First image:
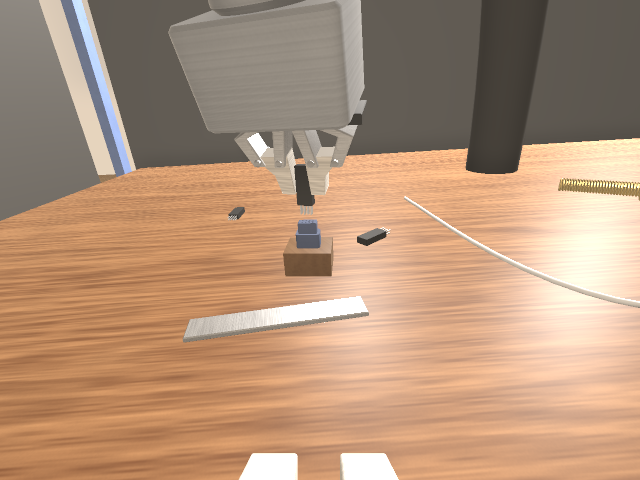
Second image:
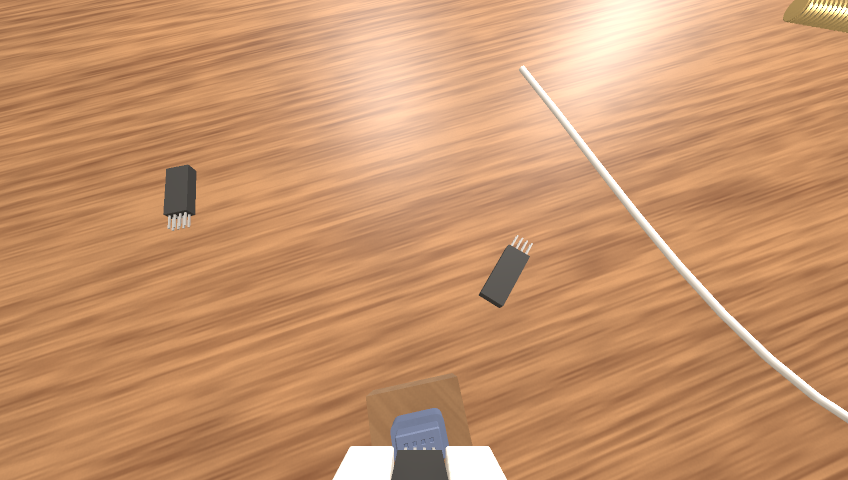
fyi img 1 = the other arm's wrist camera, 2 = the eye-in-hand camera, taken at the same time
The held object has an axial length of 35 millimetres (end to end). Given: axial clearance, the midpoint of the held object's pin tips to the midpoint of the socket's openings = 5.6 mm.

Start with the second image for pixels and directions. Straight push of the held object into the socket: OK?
Not yet. Turn the held object 11° anticlockwise, as seen from its rear end. Then push it straight in.
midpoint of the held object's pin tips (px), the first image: (306, 214)
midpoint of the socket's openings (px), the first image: (307, 221)
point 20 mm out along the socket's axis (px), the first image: (305, 194)
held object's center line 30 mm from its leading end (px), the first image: (303, 172)
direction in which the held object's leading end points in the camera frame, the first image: [0.05, 0.91, 0.40]
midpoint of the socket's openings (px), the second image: (419, 448)
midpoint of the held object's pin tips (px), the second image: (419, 454)
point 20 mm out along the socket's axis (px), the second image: (419, 475)
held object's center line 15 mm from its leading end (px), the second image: (419, 476)
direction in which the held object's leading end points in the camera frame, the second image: [0.00, 0.35, 0.94]
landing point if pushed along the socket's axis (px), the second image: (419, 448)
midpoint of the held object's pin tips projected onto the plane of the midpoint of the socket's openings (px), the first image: (307, 221)
